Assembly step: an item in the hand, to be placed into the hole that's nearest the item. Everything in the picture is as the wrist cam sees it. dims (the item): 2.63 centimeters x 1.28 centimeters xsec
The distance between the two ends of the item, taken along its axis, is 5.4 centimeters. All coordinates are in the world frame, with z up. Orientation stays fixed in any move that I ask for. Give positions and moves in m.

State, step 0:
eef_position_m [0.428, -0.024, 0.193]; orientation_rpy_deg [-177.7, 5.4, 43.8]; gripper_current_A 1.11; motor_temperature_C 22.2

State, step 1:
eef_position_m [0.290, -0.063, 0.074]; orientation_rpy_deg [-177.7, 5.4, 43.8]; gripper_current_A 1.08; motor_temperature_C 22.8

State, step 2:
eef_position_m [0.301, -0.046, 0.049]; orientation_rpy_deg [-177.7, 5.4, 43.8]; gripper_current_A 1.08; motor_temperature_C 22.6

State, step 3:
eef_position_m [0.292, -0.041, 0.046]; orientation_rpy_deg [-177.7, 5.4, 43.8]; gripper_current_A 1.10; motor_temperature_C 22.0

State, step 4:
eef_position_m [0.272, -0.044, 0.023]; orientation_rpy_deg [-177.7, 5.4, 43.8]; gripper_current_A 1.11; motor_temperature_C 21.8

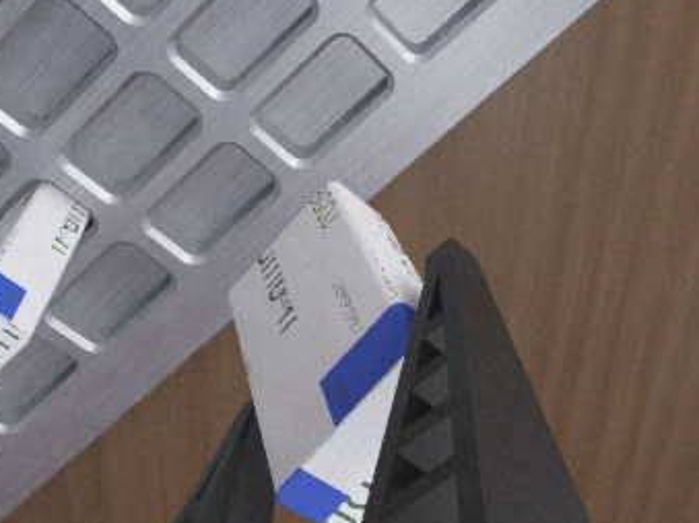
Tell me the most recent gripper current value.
1.11 A
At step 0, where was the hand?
[0.428, -0.024, 0.193]
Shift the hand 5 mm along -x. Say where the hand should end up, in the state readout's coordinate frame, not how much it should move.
[0.267, -0.044, 0.023]
